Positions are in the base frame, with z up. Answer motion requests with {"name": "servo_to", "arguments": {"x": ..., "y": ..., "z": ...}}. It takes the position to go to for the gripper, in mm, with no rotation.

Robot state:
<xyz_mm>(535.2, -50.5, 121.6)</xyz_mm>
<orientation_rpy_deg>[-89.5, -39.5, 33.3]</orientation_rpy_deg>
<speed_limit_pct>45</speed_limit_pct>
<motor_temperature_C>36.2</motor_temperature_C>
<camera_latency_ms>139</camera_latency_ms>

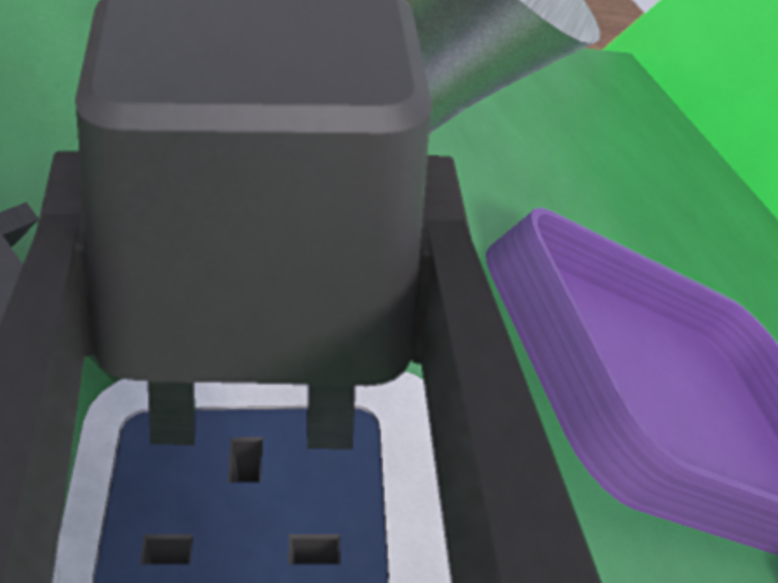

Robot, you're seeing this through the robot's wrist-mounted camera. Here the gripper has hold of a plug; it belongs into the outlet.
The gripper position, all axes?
(535.2, -50.5, 121.6)
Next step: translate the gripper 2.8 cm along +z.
{"name": "servo_to", "arguments": {"x": 535.2, "y": -50.5, "z": 149.6}}
